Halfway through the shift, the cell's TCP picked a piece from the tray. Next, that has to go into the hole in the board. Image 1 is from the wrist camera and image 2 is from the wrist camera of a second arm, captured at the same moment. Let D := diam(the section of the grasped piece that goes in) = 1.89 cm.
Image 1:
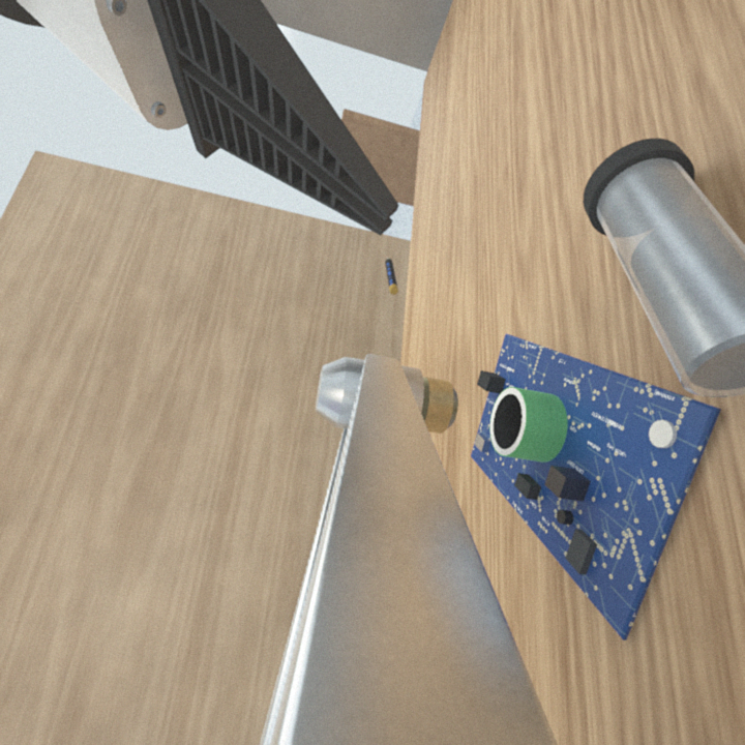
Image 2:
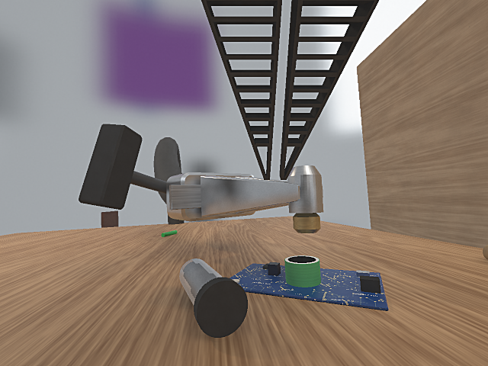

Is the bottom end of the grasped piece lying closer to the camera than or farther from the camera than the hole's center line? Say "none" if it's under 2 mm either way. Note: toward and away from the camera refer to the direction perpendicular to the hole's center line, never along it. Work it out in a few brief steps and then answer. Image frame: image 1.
Image 1: tip at [451, 407], hole at [506, 421]
Image 2: tip at [306, 232], hole at [301, 259]
Let g be the gap along the axis, d the offset away from image 1's camera, and s the offset downward in image 1
s ≈ -1.4 mm
In image 1 it looks 19.2 mm out along the axis: 0.88 g + 0.48 d = 19.2
In image 2 it looks 4.9 mm across the axis (right is positive): 1.0 d - 0.03 s = 4.9
Solving: g = 19.2 mm, d = 4.9 mm
Answer: Farther

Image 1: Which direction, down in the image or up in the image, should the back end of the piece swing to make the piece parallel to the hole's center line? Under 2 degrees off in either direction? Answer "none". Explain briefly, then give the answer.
Tip at [451, 407]
30 mm back along its center line: [368, 395]
If it were straight, that would be at [368, 394]
The difference has a component of 2.0 px down in the image
At about 2.94 px/mm, that's 2.0 / 2.94 = 0.7 mm
Its back end leans asin(0.7 / 30) = 1° that way, so its tip points up in the image
Answer: none
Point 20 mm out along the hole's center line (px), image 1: [453, 412]
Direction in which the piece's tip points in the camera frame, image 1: [0.98, 0.15, 0.16]
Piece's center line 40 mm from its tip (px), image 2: [304, 176]
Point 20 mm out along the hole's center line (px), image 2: [299, 231]
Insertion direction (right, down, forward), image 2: [0.05, 1.00, -0.08]
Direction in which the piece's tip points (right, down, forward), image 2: [0.03, 1.00, -0.09]
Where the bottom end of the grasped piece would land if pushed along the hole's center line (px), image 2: [308, 259]
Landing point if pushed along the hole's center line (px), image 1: [500, 416]
